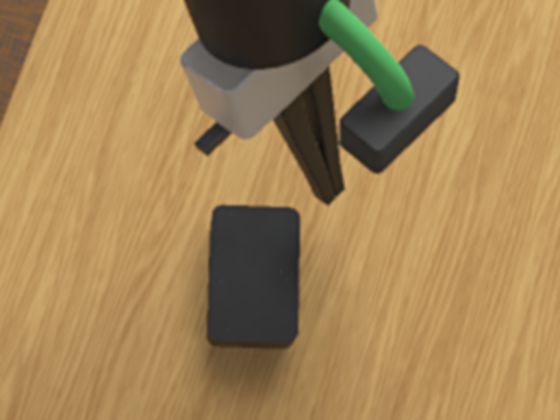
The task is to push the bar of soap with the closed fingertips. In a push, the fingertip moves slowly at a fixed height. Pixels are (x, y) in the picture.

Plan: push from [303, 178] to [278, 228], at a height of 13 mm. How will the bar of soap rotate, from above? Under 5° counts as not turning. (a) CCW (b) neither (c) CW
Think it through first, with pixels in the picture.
In the picture, it goes mostly down.
The center of mass is at [253, 277].
The push's line passes through the center of mass.
Pushing down, through the center of mass, slides it with almost no turn.
Answer: b
